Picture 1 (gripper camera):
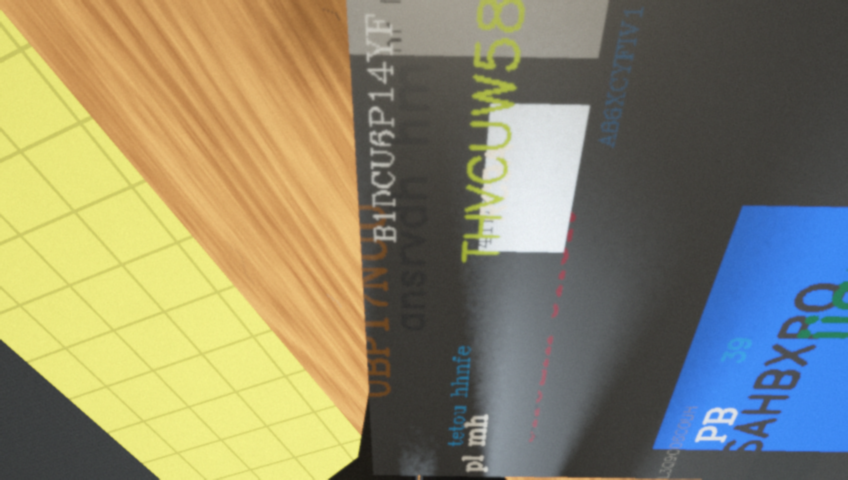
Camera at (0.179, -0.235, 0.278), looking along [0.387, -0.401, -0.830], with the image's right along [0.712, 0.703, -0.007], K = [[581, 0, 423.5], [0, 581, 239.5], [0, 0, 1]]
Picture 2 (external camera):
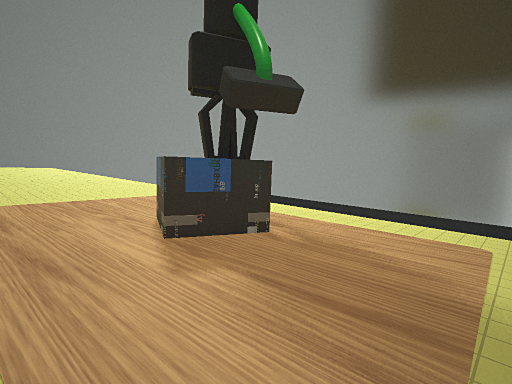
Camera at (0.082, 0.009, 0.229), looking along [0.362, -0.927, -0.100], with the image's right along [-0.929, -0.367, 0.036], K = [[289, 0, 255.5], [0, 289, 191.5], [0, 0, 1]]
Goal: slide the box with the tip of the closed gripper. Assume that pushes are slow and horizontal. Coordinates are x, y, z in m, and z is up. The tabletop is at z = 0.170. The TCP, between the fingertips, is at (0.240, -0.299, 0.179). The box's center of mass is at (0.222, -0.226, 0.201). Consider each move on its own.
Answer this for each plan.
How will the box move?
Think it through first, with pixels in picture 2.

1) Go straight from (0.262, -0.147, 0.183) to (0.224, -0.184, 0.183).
Center of mass: (208, 191)
Path: (104, 219) to (179, 216)
Looking along the push, its line passes 0.030 m right of the center of mass.
Pushing on the right turns it counterclockwise.
Answer: It slides, and turns counterclockwise by about 15° (seen from above).

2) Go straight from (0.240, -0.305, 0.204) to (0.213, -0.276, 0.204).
Center of mass: (208, 191)
Path: (229, 182) to (239, 185)
Looking along the push, its line passes 0.041 m left of the center of mass.
Pushing on the left turns it clockwise.
Answer: It slides, and turns clockwise by about 15° (seen from above).

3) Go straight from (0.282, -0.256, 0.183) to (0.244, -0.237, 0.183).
Center of mass: (208, 191)
Path: (174, 201) to (194, 206)
Looking along the push, its line passes 0.001 m right of the center of mass.
That leaves almost no lever to turn it.
Answer: It slides along with almost no turn.

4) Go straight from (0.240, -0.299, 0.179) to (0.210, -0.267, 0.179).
Center of mass: (208, 191)
Path: (226, 203) to (237, 209)
Looking along the push, its line passes 0.037 m left of the center of mass.
Pushing on the left turns it clockwise.
Answer: It slides, and turns clockwise by about 15° (seen from above).

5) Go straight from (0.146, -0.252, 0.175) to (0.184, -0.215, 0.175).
Center of mass: (208, 191)
Path: (293, 221) to (239, 224)
Looking along the push, its line passes 0.035 m left of the center of mass.
Pushing on the left turns it clockwise.
Answer: It slides, and turns clockwise by about 30° (seen from above).
